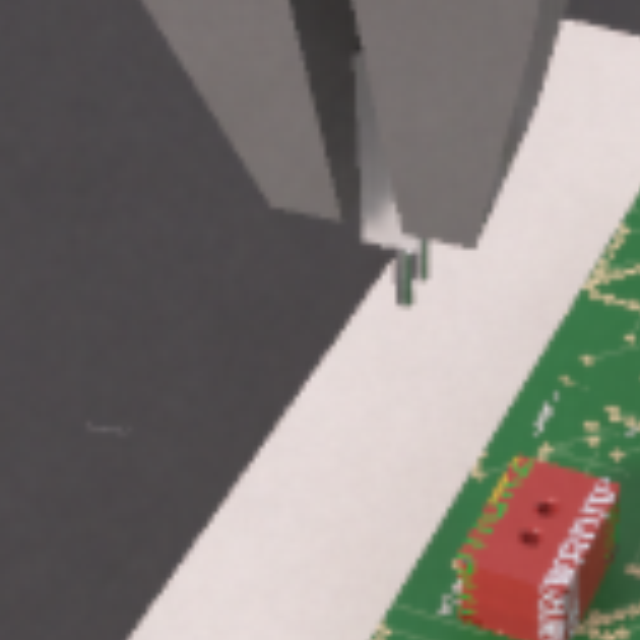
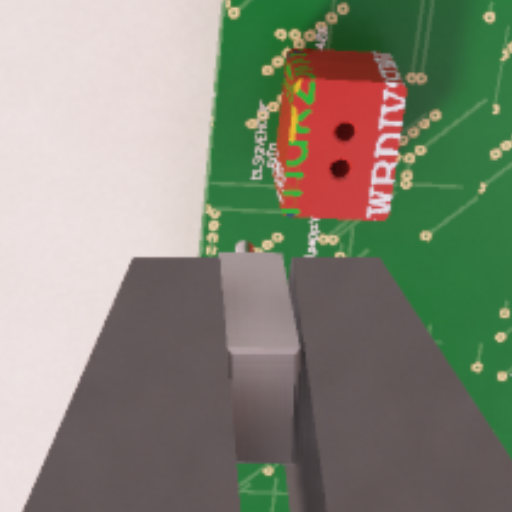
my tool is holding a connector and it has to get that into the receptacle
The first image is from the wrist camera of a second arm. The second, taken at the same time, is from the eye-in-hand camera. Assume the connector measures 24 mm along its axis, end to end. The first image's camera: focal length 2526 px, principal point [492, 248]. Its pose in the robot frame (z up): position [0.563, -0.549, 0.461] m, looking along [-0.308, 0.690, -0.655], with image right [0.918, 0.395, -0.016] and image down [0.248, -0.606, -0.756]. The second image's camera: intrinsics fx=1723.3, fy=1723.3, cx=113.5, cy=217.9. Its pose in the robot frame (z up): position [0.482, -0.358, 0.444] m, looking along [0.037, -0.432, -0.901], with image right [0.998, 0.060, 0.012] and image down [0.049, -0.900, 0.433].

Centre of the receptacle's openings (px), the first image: [539, 521]
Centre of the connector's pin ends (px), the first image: [412, 289]
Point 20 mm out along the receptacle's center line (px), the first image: [538, 345]
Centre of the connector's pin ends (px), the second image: [244, 270]
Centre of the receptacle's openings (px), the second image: [343, 151]
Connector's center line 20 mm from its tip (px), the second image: [258, 384]
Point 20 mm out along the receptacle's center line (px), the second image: [377, 255]
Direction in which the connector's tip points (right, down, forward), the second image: [0.02, -0.34, 0.94]
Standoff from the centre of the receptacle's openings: 23 mm
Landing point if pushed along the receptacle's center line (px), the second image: [223, 150]
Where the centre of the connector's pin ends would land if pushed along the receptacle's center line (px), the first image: [422, 490]

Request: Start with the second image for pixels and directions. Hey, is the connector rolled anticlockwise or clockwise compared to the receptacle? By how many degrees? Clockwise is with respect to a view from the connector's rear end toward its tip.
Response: Anticlockwise, 4°

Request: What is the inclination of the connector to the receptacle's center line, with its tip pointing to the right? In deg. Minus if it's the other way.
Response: 0

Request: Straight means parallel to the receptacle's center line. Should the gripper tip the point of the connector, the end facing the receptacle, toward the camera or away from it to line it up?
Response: Toward the camera

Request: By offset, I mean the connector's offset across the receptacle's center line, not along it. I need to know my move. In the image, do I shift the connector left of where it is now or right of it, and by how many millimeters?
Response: Right of it, 10 mm

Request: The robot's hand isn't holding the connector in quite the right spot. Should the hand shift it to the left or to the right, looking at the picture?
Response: It should shift it to the right.

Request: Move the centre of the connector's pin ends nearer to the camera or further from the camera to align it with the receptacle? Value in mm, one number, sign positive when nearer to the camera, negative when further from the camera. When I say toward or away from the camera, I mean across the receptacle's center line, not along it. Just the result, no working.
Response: -3

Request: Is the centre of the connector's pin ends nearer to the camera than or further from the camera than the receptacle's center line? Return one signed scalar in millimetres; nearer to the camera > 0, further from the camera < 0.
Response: 3

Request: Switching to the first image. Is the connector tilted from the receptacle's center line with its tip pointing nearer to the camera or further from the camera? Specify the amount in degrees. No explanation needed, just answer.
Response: Nearer, 6°

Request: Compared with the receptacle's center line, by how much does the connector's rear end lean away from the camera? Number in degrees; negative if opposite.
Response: 6

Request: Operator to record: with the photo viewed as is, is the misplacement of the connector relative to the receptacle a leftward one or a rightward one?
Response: Leftward
